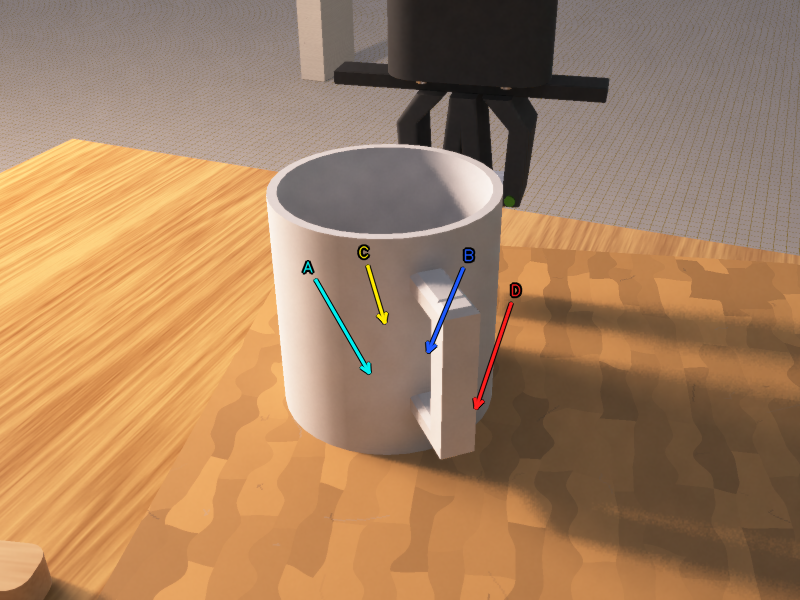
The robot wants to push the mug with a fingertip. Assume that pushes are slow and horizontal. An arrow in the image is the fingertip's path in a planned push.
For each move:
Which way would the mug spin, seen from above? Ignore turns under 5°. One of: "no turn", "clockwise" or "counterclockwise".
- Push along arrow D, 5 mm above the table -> clockwise
